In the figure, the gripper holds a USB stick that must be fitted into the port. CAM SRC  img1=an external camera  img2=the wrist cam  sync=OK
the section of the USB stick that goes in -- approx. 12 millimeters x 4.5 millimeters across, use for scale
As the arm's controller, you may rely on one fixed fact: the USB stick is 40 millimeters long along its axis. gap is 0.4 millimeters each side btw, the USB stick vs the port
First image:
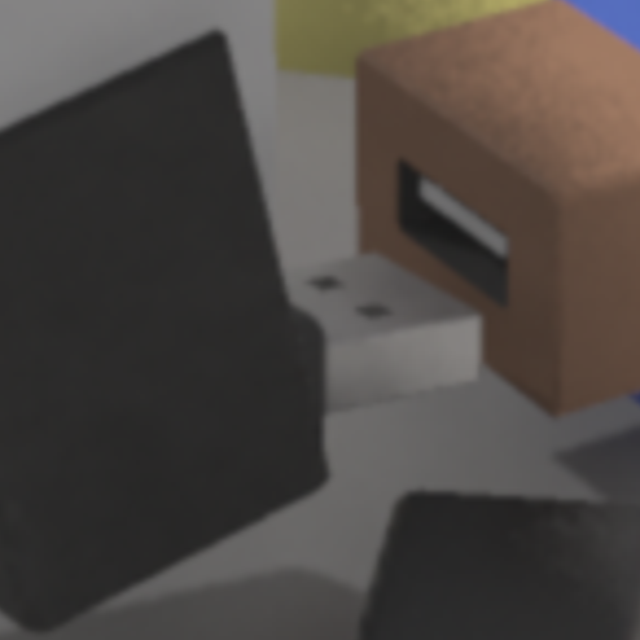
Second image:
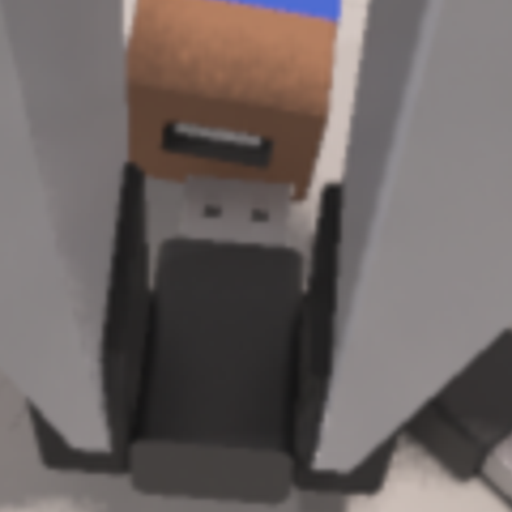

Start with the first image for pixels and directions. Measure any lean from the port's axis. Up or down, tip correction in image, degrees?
Up 4°

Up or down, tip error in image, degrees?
Down 4°

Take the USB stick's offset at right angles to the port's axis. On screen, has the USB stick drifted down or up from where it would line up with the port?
Down

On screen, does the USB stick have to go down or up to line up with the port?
Up

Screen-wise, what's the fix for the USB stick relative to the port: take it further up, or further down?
Take it further up on the screen.

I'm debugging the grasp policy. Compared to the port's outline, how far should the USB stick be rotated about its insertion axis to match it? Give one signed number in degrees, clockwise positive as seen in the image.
6°

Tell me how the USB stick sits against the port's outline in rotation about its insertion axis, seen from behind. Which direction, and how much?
Counterclockwise, 6 degrees

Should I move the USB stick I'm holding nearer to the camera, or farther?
I should move it farther.

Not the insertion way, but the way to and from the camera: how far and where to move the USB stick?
1.1 mm farther from the camera

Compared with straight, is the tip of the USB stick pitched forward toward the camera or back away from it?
The tip is pitched back away from the camera.

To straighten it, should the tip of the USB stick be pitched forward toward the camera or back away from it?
The tip should be pitched forward toward the camera.

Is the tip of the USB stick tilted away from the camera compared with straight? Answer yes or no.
yes
